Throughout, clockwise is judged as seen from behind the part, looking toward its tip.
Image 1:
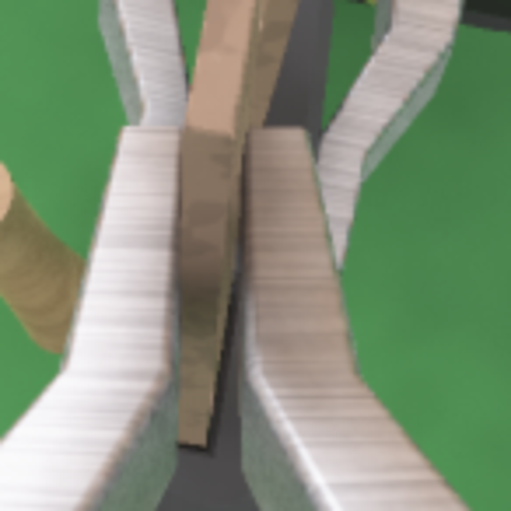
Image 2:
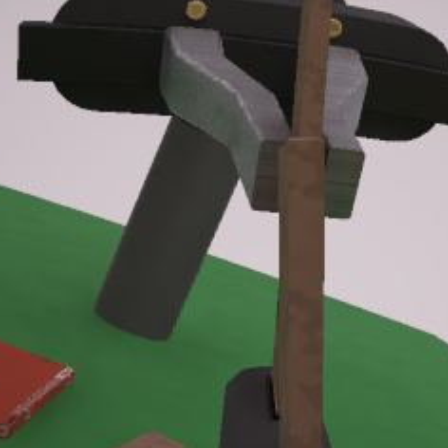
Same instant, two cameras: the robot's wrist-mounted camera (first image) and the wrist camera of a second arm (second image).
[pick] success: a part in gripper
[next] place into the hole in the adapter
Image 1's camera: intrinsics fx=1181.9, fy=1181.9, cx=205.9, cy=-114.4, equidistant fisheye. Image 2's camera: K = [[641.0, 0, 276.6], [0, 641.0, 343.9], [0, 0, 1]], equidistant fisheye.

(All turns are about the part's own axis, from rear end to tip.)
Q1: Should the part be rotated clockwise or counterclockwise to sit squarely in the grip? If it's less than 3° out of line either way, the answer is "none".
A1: counterclockwise
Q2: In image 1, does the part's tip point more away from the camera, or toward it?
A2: away
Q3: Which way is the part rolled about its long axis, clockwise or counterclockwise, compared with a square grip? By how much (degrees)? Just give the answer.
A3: 8° clockwise
